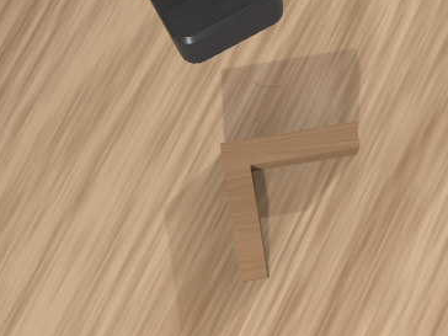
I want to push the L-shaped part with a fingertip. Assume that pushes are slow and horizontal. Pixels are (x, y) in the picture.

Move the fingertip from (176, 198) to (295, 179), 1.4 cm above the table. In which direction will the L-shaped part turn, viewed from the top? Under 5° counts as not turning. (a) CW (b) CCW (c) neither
c
